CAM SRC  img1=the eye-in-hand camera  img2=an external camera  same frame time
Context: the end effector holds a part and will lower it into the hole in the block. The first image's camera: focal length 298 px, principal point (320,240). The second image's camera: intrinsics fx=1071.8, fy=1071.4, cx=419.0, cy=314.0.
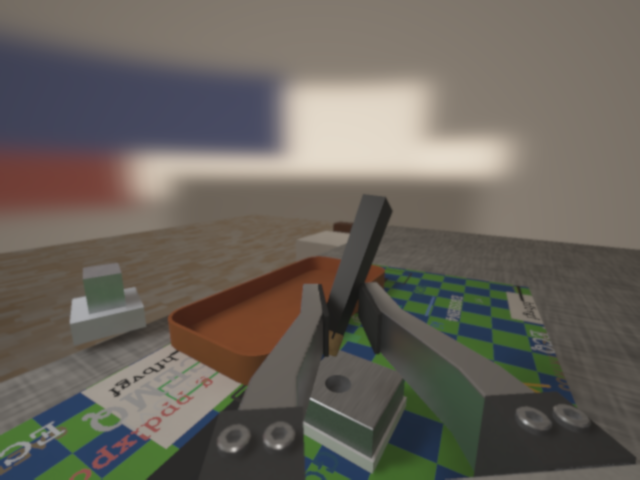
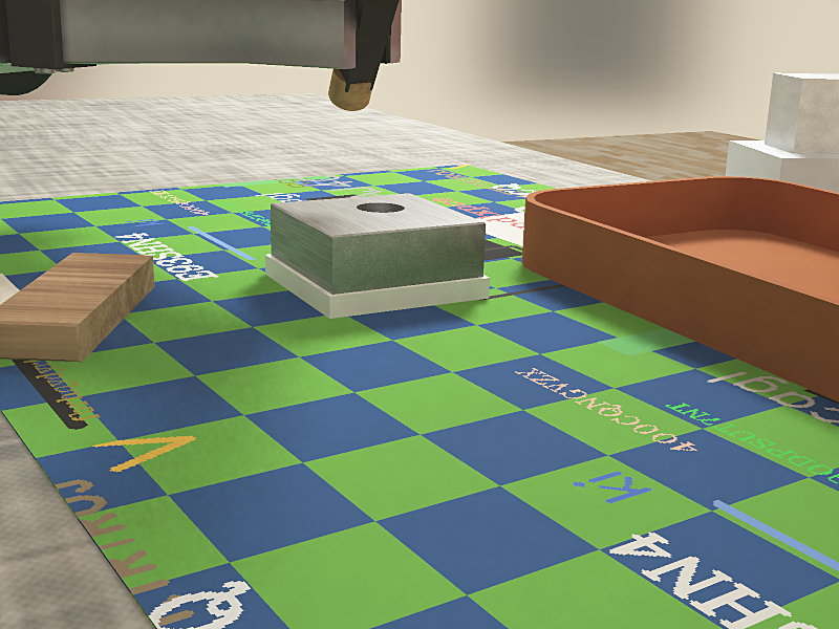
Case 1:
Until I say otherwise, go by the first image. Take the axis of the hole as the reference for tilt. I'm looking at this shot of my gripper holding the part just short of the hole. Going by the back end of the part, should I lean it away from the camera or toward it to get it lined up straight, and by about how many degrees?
Toward the camera, 28°

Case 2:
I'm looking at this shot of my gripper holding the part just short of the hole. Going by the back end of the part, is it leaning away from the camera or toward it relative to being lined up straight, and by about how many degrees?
Away from the camera, 28°

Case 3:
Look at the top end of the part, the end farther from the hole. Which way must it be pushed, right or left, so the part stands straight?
Left

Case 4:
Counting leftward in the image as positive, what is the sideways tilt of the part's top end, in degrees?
-20°

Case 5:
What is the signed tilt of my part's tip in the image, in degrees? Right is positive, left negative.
-20°

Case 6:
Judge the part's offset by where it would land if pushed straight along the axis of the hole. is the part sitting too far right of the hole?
no

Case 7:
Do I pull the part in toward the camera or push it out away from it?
Push it out away from the camera, 16.5 mm.

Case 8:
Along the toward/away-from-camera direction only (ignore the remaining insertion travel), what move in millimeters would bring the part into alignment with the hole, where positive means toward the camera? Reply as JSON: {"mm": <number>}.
{"mm": -16.5}

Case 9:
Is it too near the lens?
Yes
